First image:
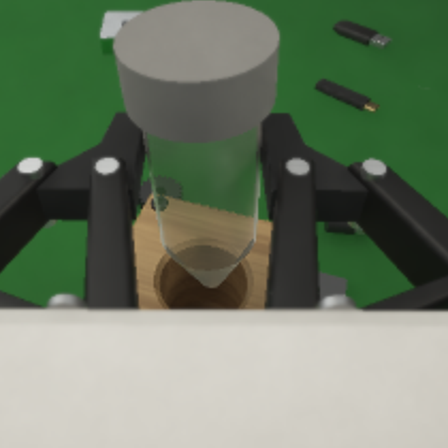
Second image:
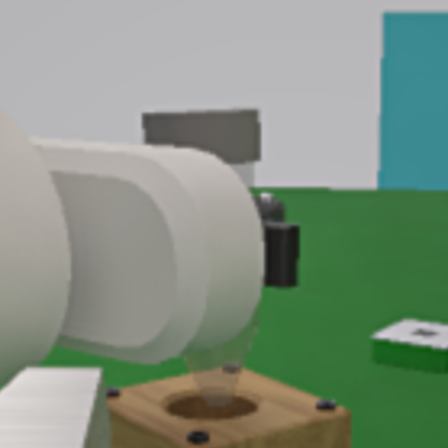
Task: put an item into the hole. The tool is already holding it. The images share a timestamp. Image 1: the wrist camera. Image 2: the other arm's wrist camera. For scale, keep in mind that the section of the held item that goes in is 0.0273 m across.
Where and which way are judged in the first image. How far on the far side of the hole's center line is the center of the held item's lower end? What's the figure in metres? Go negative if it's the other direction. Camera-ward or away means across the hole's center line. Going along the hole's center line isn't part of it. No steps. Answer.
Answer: -0.0001
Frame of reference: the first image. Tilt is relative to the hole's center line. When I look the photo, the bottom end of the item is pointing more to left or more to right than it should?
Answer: right
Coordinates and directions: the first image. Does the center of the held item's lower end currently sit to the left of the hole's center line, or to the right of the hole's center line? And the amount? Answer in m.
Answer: Right, 0.0025 m
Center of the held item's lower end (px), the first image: (211, 278)
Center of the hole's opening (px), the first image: (203, 278)
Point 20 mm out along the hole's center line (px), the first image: (203, 239)
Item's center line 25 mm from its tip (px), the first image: (208, 227)
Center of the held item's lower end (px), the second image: (218, 403)
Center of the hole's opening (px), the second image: (211, 402)
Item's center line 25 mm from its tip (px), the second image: (213, 321)
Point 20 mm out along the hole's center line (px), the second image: (210, 338)
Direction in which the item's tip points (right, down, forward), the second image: [0.04, 0.96, 0.28]
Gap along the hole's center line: 0.0003 m
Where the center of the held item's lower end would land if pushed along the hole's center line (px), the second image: (218, 404)
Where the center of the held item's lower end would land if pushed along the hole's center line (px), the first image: (211, 278)
